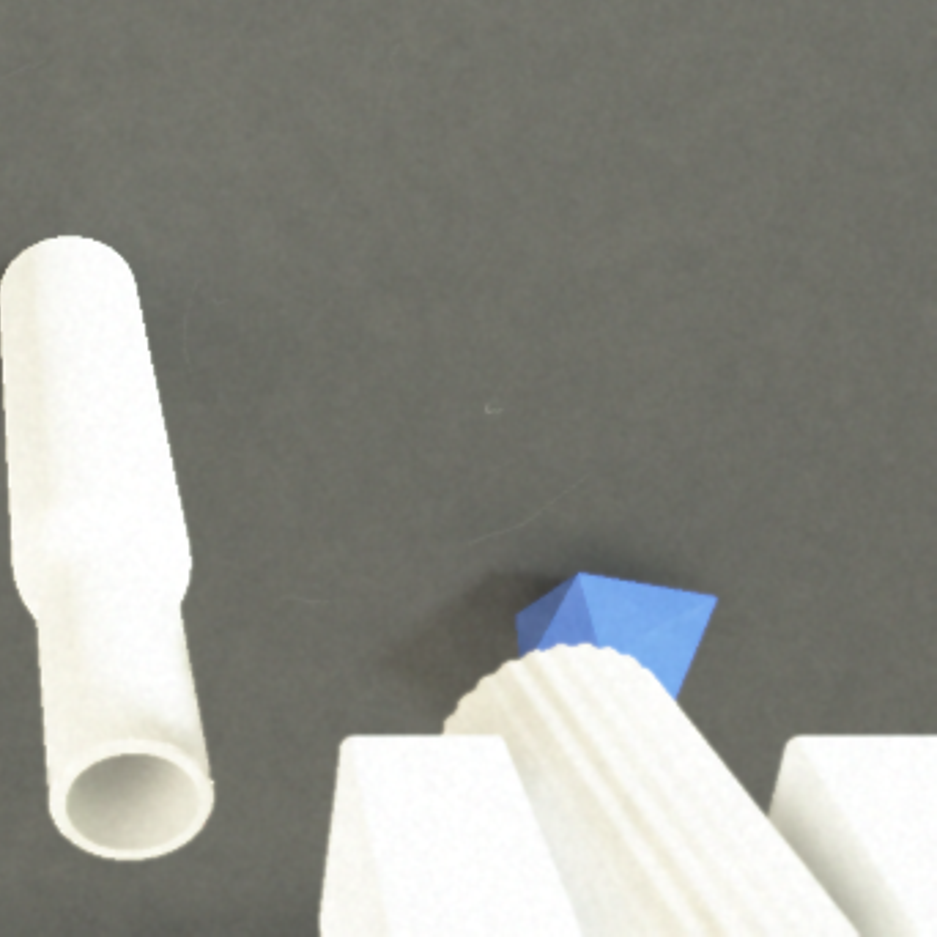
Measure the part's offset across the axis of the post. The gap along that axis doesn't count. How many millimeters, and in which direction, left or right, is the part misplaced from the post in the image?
29 mm, right

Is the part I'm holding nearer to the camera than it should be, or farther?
It's nearer than it should be.

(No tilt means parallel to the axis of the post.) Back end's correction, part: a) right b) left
b

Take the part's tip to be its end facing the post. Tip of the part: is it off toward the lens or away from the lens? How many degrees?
Away from the lens, 3°

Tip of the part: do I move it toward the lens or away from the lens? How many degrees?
Toward the lens, 3°
